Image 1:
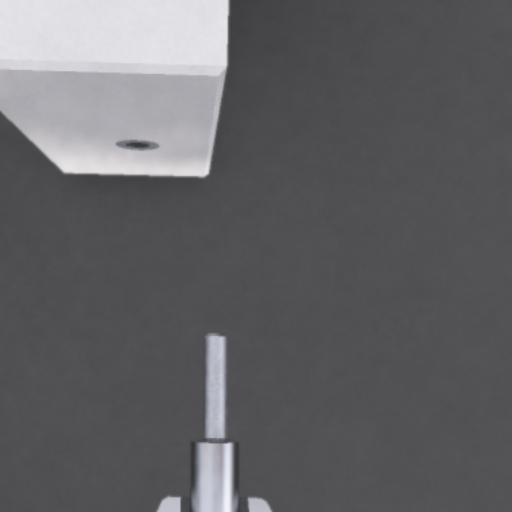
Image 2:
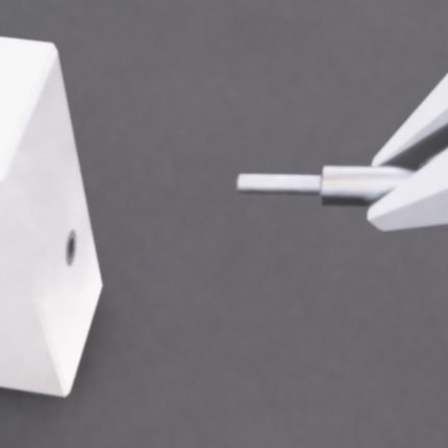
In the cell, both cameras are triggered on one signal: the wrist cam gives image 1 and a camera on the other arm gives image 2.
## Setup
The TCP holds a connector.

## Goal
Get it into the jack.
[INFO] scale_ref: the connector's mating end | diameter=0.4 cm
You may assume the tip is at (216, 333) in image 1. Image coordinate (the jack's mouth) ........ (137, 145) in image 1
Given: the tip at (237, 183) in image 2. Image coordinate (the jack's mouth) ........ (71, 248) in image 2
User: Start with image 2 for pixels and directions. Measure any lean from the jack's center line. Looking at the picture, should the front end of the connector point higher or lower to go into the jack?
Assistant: higher
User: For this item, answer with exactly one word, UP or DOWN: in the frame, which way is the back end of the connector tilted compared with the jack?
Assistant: UP
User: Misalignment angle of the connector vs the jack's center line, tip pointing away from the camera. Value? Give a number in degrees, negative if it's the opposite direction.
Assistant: 6
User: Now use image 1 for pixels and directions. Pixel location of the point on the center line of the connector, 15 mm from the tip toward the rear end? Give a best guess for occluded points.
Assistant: (215, 422)
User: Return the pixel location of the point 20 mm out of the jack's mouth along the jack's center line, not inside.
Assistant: (135, 253)
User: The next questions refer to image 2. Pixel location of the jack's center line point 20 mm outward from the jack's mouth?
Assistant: (161, 260)
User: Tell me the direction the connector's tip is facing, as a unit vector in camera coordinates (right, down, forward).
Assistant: [-0.98, -0.07, 0.19]
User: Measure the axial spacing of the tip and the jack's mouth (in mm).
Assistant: 34
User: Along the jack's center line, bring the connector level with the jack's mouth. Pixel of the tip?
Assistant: (81, 163)
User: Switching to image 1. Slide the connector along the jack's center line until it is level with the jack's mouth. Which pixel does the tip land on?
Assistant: (220, 133)
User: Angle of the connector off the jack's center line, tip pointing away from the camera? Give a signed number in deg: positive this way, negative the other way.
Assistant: 8
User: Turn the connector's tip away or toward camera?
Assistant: toward
